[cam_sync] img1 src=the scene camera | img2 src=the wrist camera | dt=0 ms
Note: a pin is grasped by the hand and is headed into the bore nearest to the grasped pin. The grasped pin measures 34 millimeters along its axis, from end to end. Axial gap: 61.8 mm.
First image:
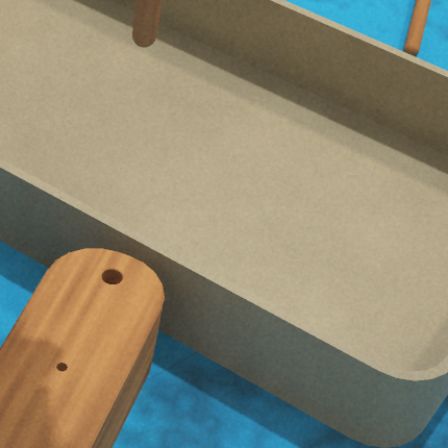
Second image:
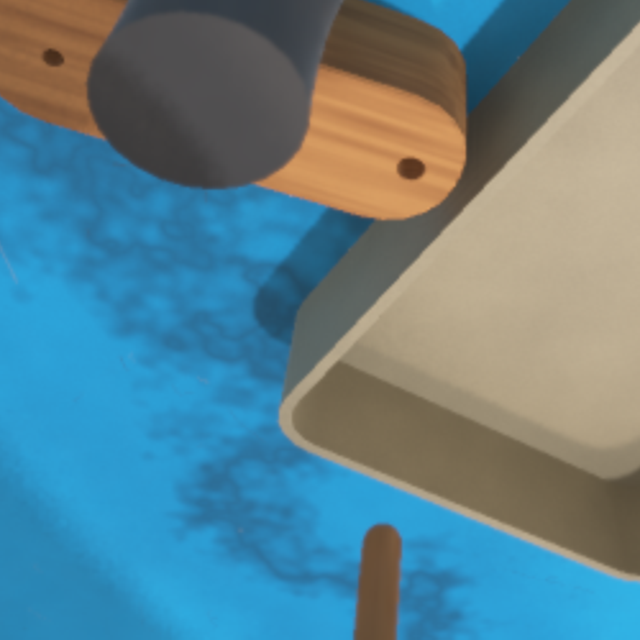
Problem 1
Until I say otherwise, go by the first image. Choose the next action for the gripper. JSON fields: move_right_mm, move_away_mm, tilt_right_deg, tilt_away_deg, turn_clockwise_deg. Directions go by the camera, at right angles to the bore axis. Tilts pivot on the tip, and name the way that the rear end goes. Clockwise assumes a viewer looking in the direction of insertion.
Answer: {"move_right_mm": 0.0, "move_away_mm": 0.0, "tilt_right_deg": 0, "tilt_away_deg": 0, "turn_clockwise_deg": 0}
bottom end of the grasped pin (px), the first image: [143, 44]
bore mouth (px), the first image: [112, 276]
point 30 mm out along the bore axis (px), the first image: [125, 175]
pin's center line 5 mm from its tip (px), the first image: [146, 21]
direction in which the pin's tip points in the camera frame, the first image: [-0.03, 0.61, 0.79]
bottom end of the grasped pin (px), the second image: [383, 526]
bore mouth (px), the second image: [410, 169]
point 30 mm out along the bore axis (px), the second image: [399, 310]
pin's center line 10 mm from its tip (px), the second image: [376, 616]
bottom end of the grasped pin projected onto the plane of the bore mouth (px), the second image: [410, 169]
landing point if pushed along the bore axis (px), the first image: [112, 276]

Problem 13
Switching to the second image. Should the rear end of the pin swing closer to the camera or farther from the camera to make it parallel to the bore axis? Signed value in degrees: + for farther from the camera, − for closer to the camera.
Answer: 0.0
